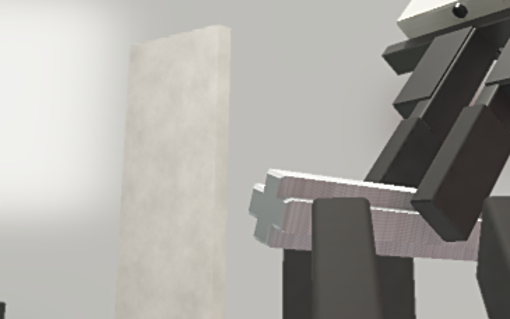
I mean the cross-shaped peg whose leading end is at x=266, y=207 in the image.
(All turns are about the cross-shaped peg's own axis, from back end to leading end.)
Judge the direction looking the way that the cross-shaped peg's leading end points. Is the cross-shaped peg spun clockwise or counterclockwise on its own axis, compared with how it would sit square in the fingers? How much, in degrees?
16.5° counterclockwise

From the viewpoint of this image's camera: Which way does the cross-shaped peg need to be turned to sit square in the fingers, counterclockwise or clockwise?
Counterclockwise
